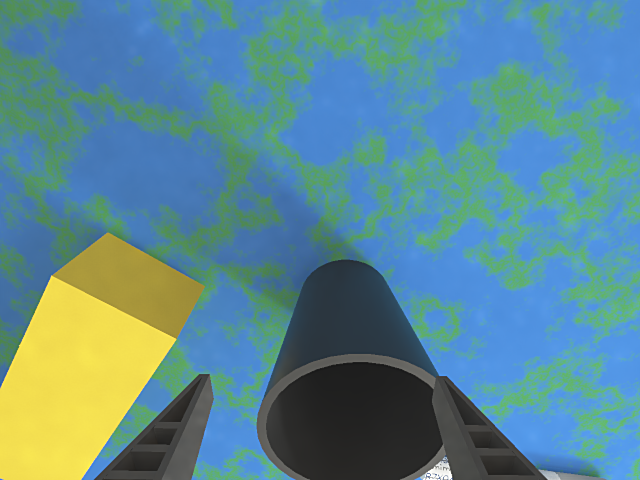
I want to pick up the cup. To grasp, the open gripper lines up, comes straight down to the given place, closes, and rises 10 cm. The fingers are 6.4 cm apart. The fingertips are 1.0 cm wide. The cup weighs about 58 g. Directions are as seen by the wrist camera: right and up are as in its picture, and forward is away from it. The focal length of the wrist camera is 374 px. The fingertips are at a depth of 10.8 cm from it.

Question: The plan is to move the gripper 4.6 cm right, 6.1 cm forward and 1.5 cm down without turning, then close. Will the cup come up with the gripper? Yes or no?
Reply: Yes

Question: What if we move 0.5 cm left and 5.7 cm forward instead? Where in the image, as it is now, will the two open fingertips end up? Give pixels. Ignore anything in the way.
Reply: (238, 335) and (383, 337)

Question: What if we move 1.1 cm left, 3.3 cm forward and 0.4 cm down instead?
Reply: (208, 362) and (378, 364)

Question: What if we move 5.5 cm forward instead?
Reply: (248, 336) and (395, 338)

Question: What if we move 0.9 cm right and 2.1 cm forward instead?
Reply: (255, 362) and (440, 364)

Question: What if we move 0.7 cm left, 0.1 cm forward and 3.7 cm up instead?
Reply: (187, 257) and (406, 259)
